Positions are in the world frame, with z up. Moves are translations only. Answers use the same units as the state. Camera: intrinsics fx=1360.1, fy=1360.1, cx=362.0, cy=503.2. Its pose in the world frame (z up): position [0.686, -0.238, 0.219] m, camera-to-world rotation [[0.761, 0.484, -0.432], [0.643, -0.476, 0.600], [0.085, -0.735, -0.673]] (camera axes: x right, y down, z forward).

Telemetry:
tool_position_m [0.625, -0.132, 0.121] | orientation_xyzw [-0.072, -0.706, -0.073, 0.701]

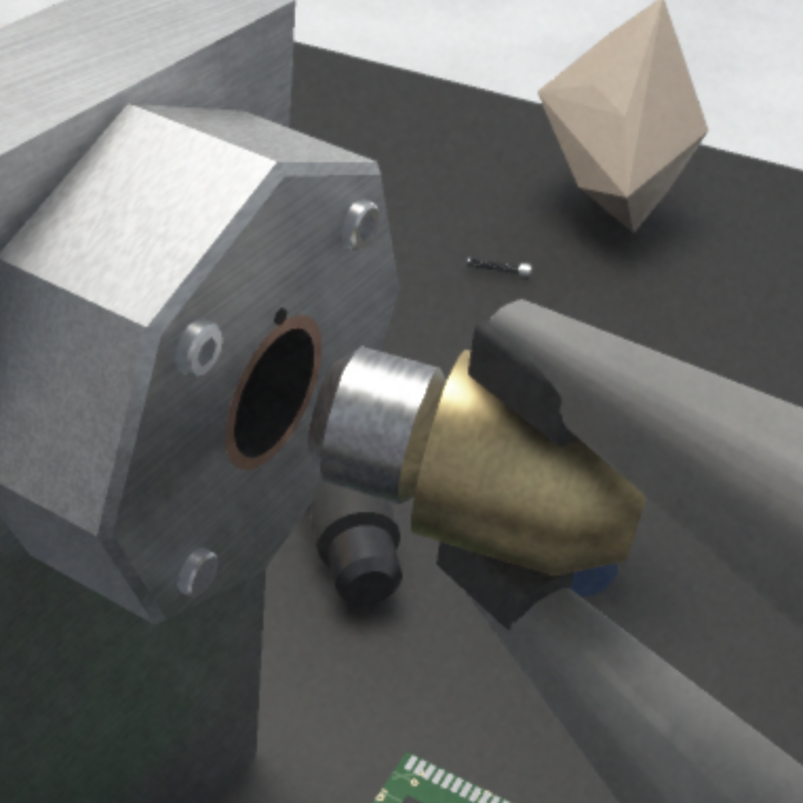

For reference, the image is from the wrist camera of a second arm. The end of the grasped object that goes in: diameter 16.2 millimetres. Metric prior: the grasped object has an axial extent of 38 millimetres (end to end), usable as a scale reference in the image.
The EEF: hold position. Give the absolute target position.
[0.625, -0.132, 0.121]

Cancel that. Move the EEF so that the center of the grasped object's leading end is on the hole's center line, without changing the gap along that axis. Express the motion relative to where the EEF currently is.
[0.000, 0.000, -0.001]
